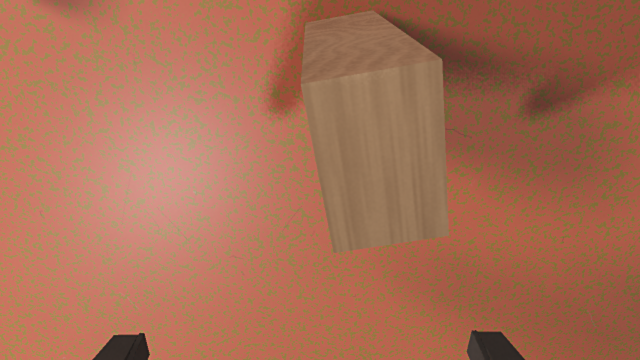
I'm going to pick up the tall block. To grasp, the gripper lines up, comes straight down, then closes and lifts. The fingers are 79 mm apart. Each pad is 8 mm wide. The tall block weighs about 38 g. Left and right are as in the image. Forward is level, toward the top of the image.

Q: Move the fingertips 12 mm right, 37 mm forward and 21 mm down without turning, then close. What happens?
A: It's held firmly, and lifts cleanly.

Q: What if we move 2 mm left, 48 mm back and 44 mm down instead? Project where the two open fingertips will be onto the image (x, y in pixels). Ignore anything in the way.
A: (203, 341) and (405, 339)

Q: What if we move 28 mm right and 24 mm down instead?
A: (269, 275) and (532, 274)
